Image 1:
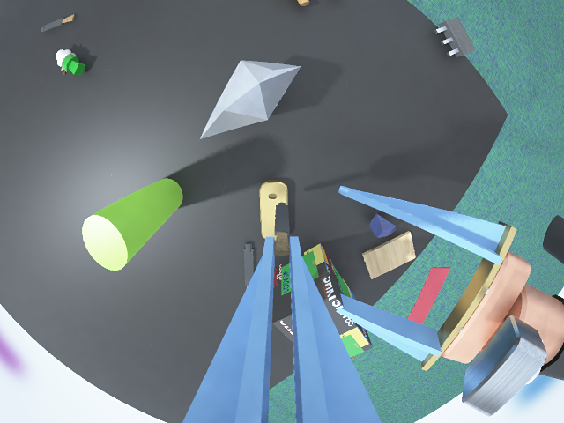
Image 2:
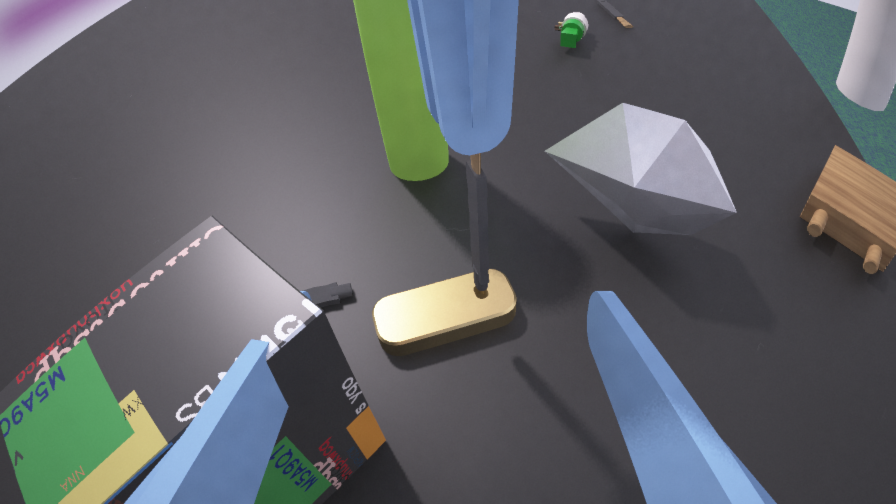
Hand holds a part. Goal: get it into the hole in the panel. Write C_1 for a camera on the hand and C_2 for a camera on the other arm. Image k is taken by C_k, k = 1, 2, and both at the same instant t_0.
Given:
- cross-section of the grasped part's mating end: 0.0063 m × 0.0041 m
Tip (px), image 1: x=281, y=204
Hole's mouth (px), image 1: x=272, y=196
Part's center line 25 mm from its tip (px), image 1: x=281, y=217
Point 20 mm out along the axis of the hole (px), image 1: x=271, y=204
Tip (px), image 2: x=480, y=284
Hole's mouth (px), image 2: x=480, y=291
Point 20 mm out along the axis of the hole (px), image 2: x=479, y=255
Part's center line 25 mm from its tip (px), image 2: x=478, y=233
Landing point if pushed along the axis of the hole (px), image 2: x=481, y=308
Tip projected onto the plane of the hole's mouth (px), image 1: x=281, y=199
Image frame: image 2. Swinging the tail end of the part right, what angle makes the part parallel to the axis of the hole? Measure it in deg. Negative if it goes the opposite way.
0
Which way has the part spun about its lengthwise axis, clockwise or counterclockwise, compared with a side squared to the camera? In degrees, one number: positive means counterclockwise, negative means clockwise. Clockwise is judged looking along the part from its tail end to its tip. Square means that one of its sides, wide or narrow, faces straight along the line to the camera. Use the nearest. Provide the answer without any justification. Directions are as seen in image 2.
+18
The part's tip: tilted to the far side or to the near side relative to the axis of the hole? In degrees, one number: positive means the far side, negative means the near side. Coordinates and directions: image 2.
0
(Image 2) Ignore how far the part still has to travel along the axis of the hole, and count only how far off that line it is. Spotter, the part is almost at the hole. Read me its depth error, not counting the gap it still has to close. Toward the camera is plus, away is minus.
+8.1 mm
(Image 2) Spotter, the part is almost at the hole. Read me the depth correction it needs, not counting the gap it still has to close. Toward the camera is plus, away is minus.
-8.1 mm
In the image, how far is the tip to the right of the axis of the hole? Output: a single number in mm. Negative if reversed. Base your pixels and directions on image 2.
+0.1
